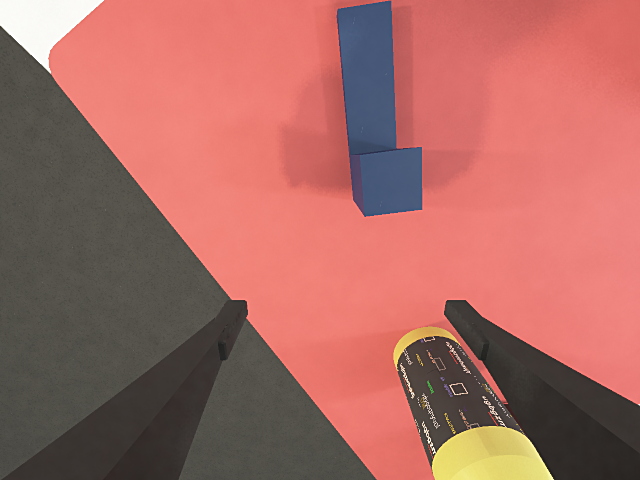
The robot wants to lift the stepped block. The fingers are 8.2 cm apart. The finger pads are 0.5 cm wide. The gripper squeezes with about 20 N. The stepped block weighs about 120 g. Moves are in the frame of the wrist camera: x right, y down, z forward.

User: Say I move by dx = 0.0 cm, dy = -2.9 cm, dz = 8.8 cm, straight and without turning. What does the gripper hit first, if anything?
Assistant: Nothing

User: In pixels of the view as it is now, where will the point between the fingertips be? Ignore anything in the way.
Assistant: (335, 239)

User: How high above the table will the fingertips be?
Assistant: 4.4 cm
